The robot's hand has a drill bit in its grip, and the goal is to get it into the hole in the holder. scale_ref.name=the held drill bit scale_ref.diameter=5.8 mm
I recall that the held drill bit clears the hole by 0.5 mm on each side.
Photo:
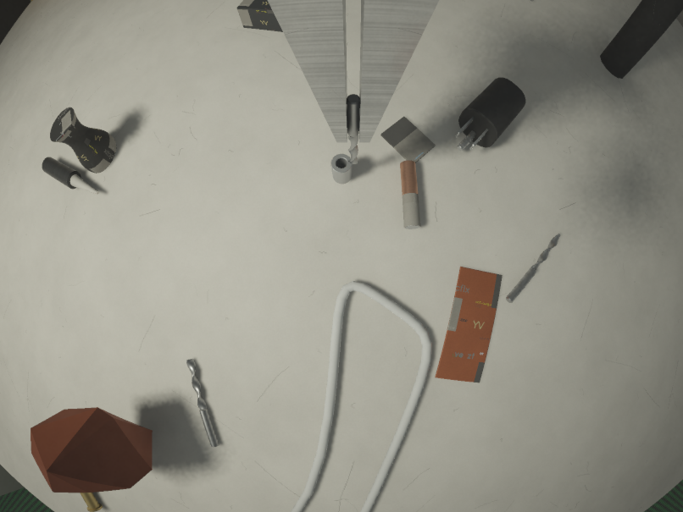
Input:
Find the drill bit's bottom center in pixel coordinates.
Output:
(353, 162)
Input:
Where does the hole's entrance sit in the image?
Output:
(341, 162)
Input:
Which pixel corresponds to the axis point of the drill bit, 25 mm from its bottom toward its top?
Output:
(353, 142)
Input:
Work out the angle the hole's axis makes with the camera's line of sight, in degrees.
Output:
25
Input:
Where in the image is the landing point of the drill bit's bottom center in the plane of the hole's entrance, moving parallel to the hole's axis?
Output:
(353, 162)
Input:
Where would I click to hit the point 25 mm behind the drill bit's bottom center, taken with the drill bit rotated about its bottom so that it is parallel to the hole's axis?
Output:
(353, 142)
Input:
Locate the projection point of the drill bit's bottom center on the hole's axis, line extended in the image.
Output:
(341, 161)
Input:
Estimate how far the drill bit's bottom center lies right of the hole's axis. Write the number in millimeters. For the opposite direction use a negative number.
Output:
7.1
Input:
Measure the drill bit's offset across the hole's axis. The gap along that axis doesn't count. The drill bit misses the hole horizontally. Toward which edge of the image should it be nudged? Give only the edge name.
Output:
left
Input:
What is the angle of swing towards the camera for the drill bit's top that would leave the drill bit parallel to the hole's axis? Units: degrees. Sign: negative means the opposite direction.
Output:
0
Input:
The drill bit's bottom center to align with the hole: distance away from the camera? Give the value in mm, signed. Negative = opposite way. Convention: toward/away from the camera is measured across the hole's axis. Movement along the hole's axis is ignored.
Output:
0.4
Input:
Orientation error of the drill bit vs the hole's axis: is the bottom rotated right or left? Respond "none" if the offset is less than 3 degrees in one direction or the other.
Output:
none
